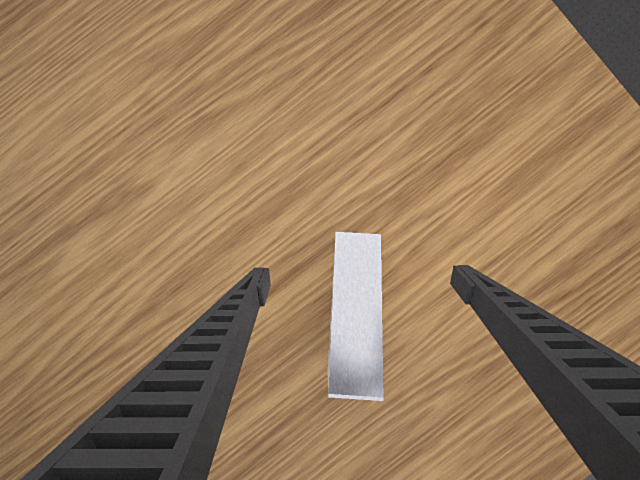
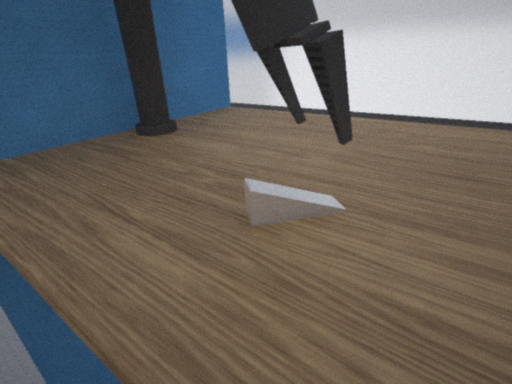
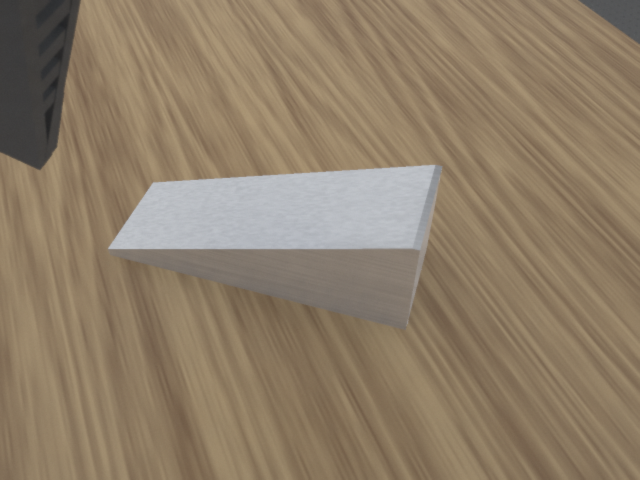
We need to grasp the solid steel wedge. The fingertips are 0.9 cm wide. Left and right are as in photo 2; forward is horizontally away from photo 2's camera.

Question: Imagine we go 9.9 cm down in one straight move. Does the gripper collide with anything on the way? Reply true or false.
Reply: true
